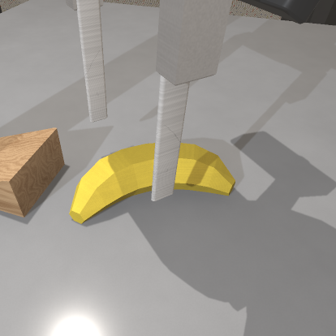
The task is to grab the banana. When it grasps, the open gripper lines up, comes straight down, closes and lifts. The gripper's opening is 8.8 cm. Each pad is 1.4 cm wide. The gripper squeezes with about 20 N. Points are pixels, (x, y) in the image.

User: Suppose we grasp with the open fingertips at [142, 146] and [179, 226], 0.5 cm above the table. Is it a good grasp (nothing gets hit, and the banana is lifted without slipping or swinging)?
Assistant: Yes.
